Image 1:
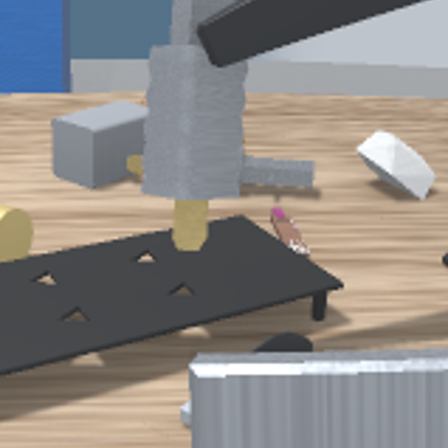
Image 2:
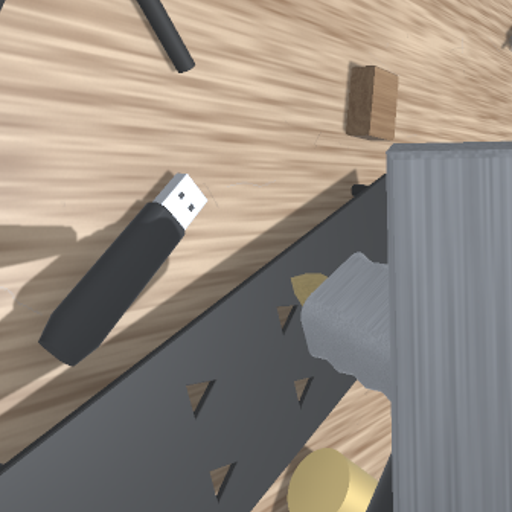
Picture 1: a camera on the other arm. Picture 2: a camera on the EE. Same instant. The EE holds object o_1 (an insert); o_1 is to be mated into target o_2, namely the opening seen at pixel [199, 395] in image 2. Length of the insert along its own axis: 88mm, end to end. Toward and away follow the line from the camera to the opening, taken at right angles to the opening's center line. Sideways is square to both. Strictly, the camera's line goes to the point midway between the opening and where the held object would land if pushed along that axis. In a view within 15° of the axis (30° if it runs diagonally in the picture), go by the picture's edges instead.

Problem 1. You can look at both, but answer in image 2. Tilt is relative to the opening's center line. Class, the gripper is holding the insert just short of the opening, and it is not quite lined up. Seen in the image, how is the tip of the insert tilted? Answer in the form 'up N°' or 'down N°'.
up 16°
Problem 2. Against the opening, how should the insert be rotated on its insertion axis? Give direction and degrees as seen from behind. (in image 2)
Clockwise 12°
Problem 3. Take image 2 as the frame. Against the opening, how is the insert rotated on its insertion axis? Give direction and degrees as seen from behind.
Anticlockwise 12°
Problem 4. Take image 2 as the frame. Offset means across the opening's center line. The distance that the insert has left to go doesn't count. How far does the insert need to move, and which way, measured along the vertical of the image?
31.6 mm toward the bottom
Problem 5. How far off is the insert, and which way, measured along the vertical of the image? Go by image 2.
31.6 mm toward the top
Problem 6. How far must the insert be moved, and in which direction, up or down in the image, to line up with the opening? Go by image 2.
31.6 mm down
